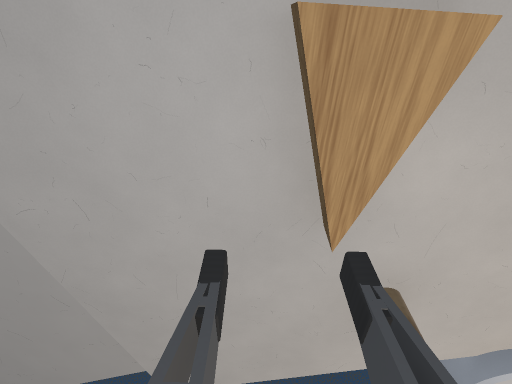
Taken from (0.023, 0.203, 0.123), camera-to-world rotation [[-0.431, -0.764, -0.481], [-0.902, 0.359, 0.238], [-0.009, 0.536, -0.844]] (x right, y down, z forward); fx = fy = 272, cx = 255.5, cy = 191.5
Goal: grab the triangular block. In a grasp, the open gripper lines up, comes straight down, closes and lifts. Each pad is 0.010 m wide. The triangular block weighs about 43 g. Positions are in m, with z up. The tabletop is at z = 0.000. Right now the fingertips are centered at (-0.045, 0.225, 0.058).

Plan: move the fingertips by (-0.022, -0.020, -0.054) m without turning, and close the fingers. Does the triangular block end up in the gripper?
Yes.
